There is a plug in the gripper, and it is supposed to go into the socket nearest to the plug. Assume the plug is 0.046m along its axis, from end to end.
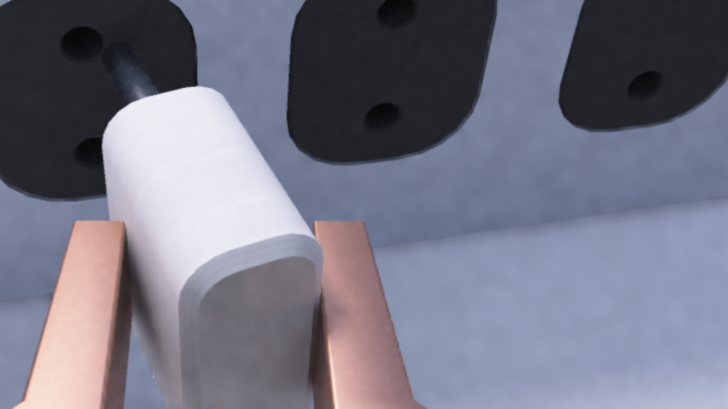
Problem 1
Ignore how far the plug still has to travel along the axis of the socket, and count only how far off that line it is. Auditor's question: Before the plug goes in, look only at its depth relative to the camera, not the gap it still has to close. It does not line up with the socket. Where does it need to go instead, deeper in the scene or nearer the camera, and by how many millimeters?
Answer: Nearer the camera, 0.9 mm
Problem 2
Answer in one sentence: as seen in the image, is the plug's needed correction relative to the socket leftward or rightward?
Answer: Its needed correction is leftward.
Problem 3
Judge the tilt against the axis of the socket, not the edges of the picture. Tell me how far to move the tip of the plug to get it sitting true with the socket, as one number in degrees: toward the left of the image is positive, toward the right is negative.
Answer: -11°
